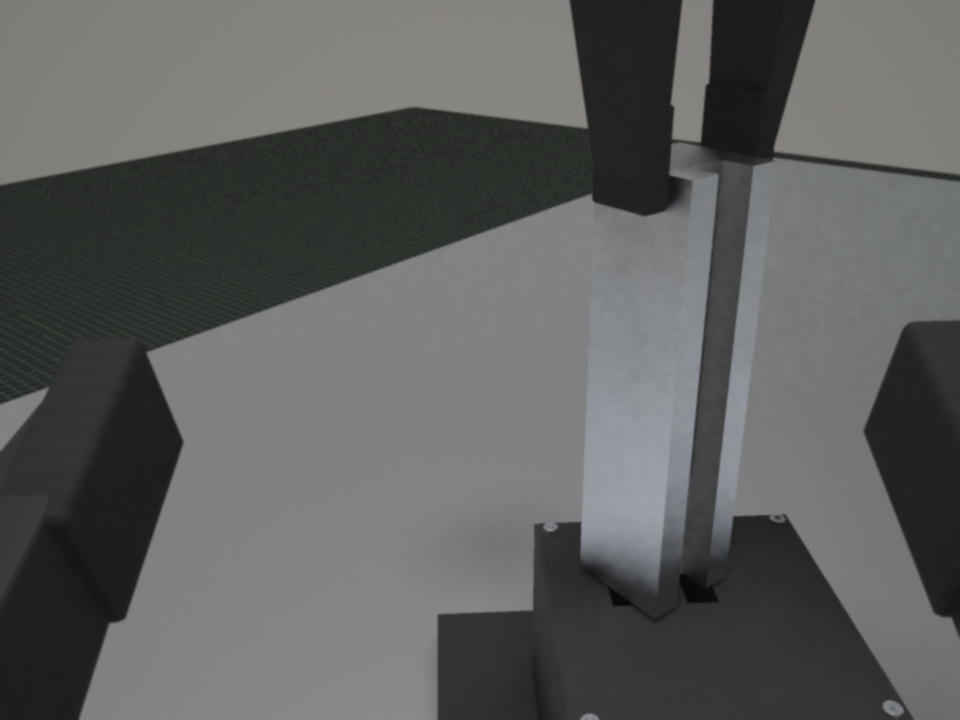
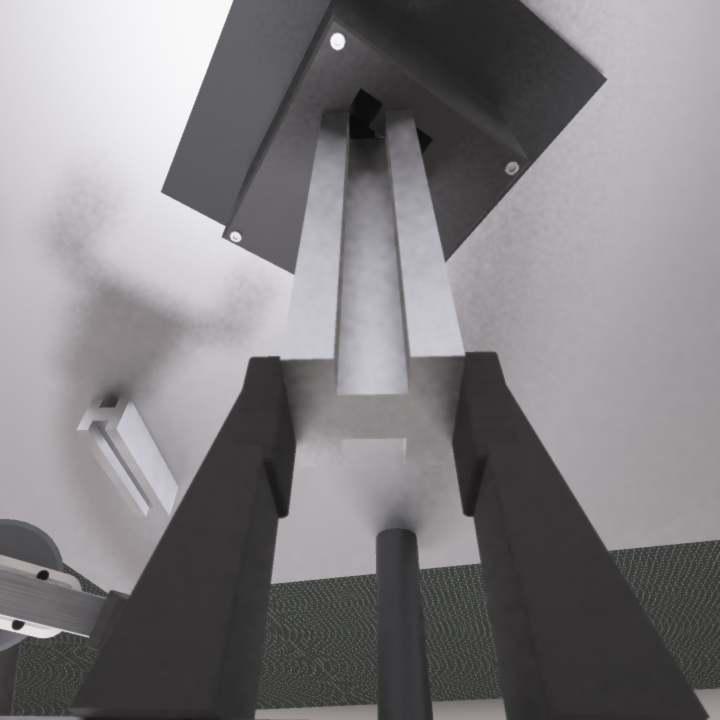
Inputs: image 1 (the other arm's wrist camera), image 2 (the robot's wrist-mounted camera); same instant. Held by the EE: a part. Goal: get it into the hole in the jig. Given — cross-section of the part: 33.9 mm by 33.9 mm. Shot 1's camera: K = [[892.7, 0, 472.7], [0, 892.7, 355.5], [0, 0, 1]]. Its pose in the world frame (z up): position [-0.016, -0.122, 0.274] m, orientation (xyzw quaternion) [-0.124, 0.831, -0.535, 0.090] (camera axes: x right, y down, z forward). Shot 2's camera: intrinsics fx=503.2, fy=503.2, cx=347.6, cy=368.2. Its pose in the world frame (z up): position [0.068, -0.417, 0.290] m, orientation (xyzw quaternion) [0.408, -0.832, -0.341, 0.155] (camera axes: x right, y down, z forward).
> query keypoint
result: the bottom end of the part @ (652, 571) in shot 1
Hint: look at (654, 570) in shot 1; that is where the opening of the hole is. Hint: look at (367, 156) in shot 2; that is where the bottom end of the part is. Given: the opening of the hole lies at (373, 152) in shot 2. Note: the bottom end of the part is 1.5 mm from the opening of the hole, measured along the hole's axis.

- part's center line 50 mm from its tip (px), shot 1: (662, 440)
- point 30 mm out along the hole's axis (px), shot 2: (374, 184)
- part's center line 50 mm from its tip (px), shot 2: (368, 215)
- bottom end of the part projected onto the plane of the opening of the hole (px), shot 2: (367, 155)
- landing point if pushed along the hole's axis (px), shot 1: (651, 574)

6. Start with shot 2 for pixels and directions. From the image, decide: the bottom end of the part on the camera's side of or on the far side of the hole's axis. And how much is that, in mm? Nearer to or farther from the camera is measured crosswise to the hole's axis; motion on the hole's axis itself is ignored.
far side, 0.9 mm

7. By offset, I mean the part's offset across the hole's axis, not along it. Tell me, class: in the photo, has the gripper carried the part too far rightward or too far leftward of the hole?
It has carried it too far leftward.

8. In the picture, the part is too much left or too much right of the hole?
Too much left

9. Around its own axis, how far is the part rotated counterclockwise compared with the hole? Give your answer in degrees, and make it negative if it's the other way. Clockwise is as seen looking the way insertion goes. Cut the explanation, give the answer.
35

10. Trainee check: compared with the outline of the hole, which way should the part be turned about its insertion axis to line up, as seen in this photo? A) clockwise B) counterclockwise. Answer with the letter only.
A
